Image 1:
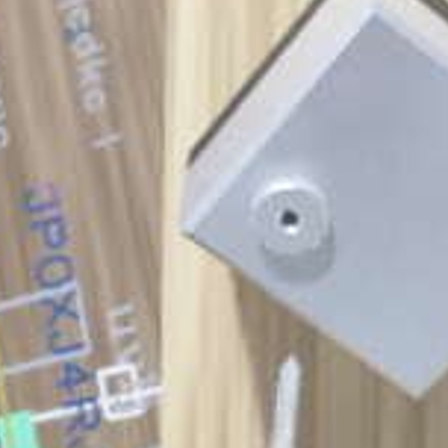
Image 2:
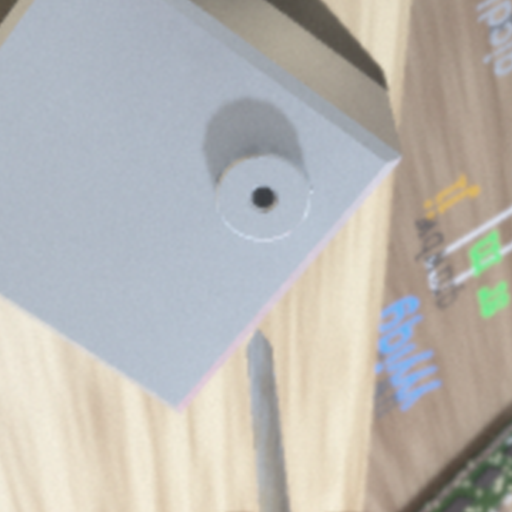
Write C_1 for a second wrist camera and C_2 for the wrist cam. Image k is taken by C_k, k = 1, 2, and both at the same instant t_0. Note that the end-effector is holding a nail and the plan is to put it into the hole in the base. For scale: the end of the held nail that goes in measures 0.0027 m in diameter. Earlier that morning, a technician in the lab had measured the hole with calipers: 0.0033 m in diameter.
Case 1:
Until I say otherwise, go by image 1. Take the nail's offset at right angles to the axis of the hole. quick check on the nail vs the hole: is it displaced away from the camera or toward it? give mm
away from the camera, 2.7 mm
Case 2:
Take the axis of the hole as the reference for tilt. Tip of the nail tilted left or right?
Right
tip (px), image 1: x=292, y=356
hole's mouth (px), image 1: x=289, y=221
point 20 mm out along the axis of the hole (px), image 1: x=290, y=274
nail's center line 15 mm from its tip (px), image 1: x=285, y=414
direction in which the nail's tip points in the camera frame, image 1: [0.09, -0.38, 0.92]
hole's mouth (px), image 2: x=263, y=198
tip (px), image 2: x=257, y=329
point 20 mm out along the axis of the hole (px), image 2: x=261, y=265
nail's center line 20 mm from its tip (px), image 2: x=267, y=437
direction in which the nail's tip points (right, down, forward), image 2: [-0.07, -0.36, 0.93]
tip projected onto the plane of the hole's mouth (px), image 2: x=262, y=180
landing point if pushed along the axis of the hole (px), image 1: x=290, y=235
